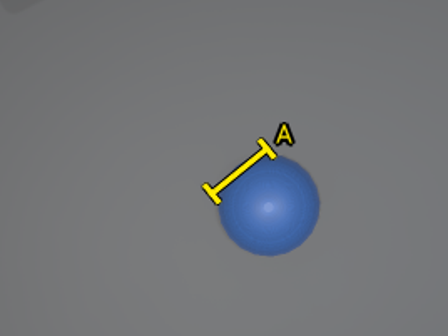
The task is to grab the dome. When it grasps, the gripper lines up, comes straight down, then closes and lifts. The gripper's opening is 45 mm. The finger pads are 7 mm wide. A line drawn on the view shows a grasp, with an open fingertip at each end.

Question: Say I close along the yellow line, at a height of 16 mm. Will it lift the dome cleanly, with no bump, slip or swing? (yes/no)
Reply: no
